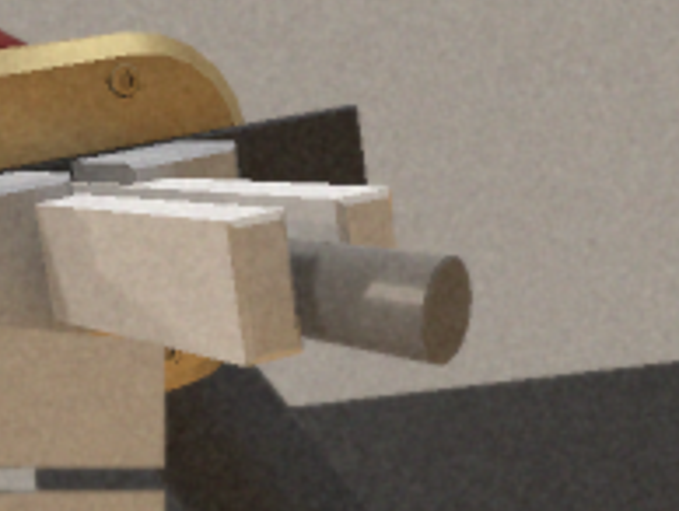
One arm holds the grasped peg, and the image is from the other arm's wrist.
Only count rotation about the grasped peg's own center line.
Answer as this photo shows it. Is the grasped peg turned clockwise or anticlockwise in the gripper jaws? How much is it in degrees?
16.2 degrees clockwise
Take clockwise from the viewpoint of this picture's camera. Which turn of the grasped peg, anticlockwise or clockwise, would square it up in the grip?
anticlockwise
